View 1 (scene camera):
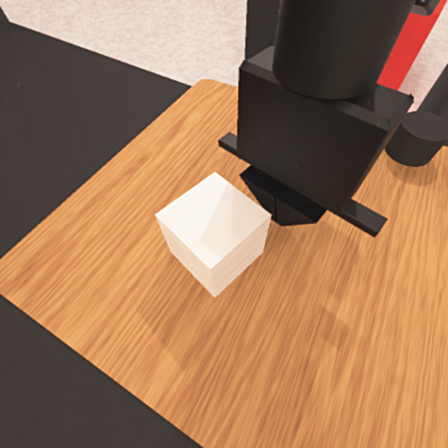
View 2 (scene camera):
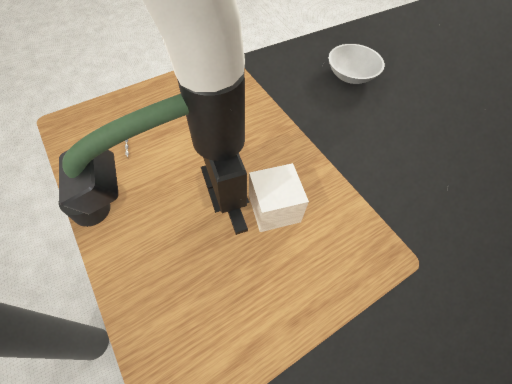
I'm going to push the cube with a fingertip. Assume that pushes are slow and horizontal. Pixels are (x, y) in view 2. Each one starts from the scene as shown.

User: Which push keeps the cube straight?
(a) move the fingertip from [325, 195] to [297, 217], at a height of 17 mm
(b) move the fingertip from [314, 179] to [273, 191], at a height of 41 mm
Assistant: (b)
